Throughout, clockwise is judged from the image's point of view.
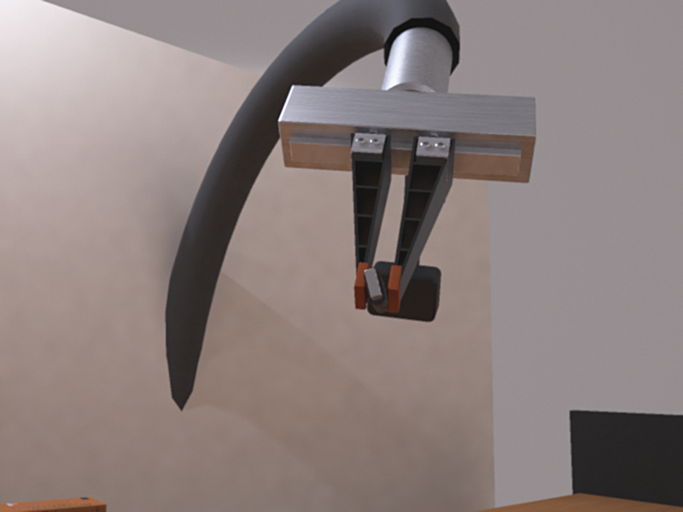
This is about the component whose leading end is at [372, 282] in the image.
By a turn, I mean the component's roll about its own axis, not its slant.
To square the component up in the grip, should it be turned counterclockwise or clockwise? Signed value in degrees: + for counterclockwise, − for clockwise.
-20
